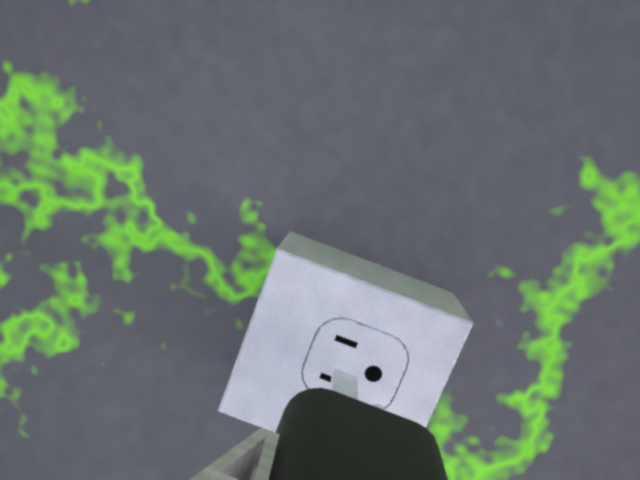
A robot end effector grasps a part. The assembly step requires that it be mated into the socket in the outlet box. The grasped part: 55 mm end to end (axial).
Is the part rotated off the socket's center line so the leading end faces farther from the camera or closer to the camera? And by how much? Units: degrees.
0 degrees

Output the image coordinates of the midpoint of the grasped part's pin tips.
[354, 403]

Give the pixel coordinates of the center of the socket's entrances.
[354, 366]

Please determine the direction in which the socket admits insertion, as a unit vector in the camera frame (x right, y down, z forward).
[0.06, -0.18, 0.98]

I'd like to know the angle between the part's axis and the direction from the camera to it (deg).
28

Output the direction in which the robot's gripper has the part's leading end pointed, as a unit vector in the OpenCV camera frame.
[0.07, -0.17, 0.98]

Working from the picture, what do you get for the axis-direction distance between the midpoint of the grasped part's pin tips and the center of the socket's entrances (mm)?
21.7

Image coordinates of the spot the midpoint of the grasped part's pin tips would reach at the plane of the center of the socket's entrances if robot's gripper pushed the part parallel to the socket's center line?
[354, 367]
